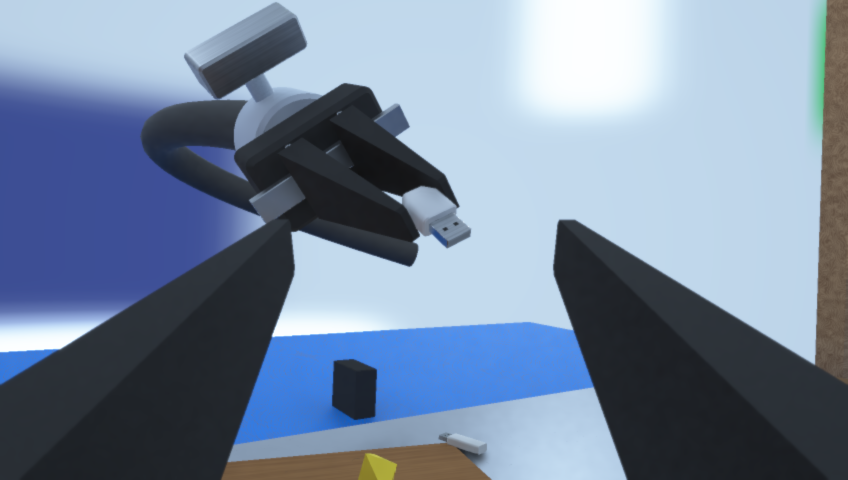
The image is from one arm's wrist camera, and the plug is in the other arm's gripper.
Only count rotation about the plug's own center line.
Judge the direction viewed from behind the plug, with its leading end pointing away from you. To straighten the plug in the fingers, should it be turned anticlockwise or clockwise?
Clockwise
